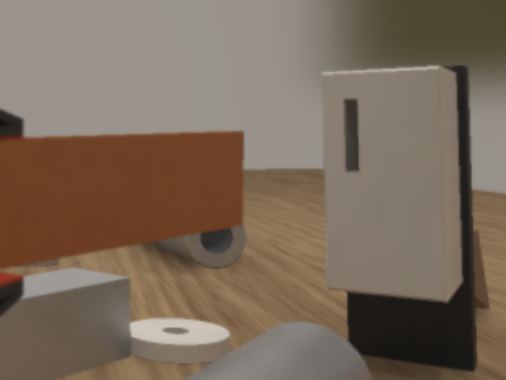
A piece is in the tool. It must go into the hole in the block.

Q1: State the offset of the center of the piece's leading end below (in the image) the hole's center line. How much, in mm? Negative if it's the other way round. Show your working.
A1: Tip at (238, 177), hole at (351, 135)
Gap along the axis ≈ 82.8 mm
Pushed straight in, it lands at (324, 164)
Its miss has a component of 29.6 px toward the bottom of the picture
Scale that way ≈ 2.99 px/mm
Offset = 29.6 / 2.99 = 9.9 mm
Final answer: +9.9
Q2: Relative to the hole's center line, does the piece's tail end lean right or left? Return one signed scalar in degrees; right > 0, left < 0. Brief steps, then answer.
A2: Tip at (238, 177)
50 mm back along its center line: (108, 191)
If it were straight, that would be at (149, 190)
The difference has a component of 43.7 px left
At about 4.42 px/mm, that's 43.7 / 4.42 = 9.9 mm
Its tail end leans asin(9.9 / 50) = 11° that way, so its tip points right
Final answer: -11
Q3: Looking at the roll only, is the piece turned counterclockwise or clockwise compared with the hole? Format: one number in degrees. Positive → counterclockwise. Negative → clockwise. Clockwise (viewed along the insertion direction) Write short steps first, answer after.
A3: Across its tip, its midline runs from (238, 224) to (238, 130)
Matched to the hole, that would run from (239, 224) to (237, 130)
So it's rolled about 2° clockwise
Final answer: -2
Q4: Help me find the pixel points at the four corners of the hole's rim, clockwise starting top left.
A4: (344, 99), (357, 98), (359, 172), (345, 172)
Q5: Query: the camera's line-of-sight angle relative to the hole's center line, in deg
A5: 12°
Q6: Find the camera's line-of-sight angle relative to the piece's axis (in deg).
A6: 31°
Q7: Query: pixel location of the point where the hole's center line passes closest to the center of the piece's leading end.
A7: (271, 138)
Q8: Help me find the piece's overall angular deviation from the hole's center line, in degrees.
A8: 11°
